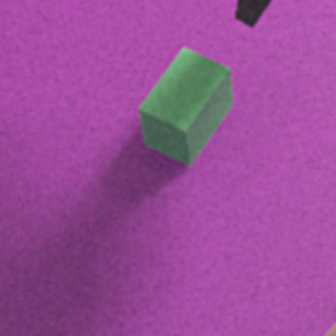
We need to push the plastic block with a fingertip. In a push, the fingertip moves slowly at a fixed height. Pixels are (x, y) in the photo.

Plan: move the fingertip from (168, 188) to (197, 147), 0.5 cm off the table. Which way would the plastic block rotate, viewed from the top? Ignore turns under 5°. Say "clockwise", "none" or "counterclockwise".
counterclockwise
